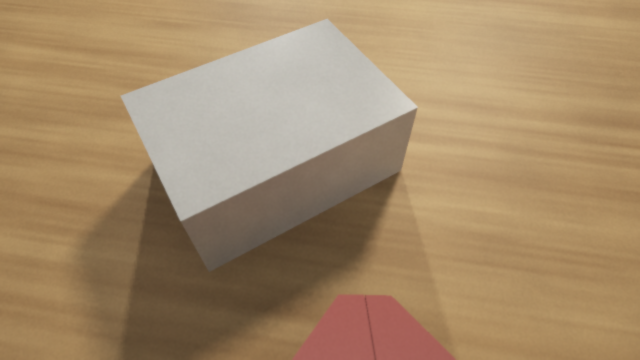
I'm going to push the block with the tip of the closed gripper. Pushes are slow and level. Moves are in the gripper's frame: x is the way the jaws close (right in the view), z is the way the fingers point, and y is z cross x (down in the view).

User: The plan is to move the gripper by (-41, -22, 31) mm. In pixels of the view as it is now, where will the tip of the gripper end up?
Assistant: (224, 175)

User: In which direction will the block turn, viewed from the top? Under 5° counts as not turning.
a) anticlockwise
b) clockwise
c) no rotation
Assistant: b
